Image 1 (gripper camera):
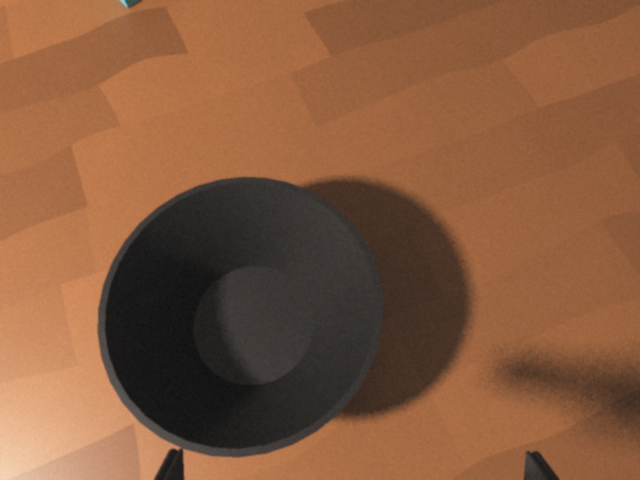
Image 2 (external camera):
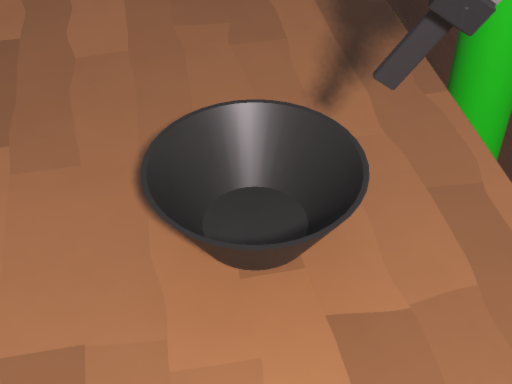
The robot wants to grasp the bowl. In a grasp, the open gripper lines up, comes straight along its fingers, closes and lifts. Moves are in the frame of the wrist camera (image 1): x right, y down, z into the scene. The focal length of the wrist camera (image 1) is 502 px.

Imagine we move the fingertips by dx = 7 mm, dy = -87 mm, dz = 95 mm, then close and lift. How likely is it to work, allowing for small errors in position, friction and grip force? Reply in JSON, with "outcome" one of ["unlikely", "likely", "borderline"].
{"outcome": "unlikely"}

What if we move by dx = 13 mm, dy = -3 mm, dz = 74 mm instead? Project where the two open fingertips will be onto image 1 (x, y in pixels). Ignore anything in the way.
(257, 387) and (484, 388)
